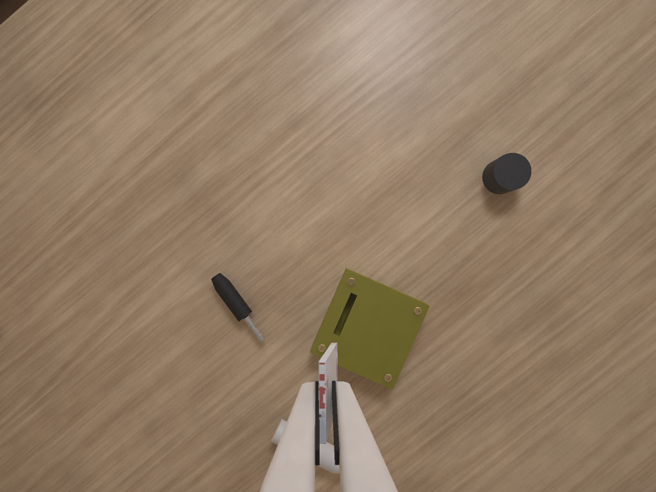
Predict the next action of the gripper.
Tilt the gripped SD card's back end 6 degrees right and 3 degrees down in the image, pivoting on its leading end. Roll it 24 degrees clockwise, as seen from its back end. Shift the gripped SD card 4.7 mm right and 9.5 mm up in the image. Then guide it straight in.

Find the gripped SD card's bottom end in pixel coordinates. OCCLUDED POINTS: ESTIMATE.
(334, 374)

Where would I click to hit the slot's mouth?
(345, 314)

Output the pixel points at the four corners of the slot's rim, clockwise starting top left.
(350, 292), (357, 295), (339, 336), (333, 333)

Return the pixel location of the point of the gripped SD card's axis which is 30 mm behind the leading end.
(323, 400)

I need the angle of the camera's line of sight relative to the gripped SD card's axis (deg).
16 degrees

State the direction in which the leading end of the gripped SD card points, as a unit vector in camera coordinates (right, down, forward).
[0.14, 0.06, 0.99]

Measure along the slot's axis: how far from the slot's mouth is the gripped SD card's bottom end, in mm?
Unclear when looking along the axis: about 65 to 89 mm. A side view would help.

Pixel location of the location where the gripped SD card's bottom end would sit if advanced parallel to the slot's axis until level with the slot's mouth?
(337, 330)
